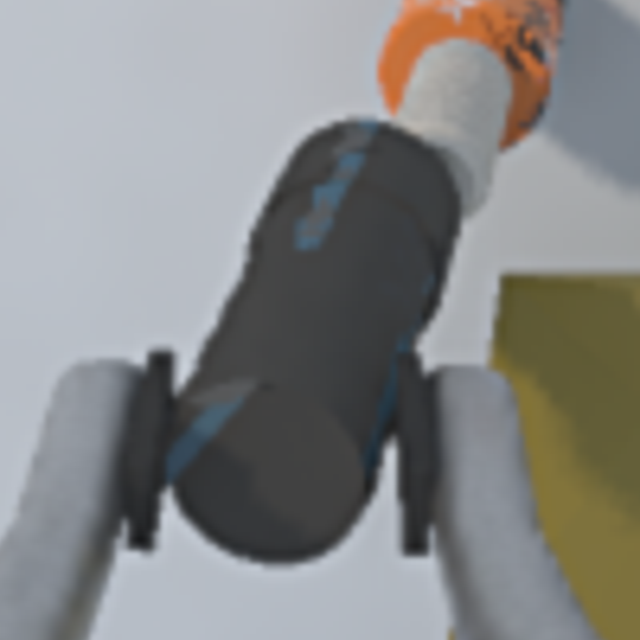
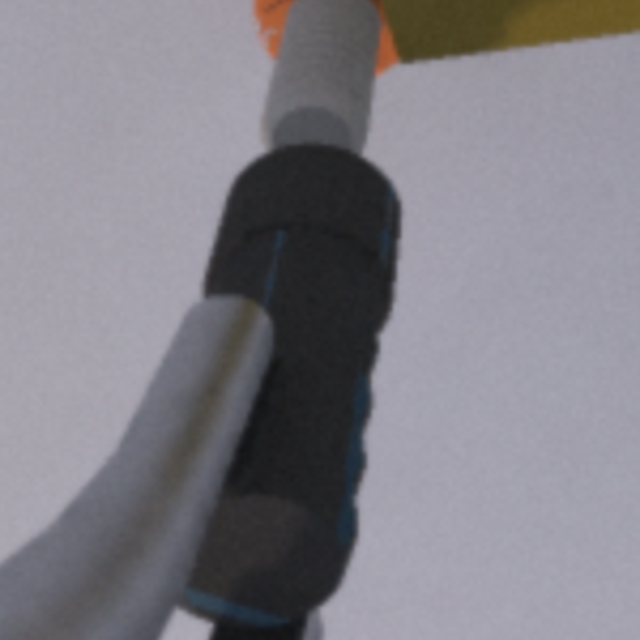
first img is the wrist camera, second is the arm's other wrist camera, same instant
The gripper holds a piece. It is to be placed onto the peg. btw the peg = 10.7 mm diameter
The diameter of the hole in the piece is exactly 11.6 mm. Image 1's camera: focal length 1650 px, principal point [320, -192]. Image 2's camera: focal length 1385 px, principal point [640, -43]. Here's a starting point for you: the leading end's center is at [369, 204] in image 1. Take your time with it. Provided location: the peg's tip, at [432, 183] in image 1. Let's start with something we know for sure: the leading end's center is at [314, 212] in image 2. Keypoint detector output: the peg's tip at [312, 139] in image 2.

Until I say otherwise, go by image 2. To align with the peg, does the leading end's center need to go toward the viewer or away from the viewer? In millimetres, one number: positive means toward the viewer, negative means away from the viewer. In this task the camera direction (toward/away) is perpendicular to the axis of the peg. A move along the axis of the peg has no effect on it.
4.8
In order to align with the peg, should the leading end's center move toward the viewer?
Yes
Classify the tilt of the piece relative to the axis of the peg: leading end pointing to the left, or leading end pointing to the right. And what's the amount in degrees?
Right, 1°
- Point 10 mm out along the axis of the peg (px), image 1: [416, 235]
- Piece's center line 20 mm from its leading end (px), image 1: [324, 318]
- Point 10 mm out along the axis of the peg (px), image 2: [300, 200]
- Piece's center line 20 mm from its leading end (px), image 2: [286, 359]
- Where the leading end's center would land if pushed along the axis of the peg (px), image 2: [320, 180]
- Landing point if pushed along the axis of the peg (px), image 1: [379, 178]
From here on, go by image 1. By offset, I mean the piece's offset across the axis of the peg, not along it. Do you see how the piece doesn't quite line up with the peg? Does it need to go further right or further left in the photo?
It needs to go further right.
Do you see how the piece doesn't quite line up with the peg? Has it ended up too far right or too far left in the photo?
It's ended up too far left.
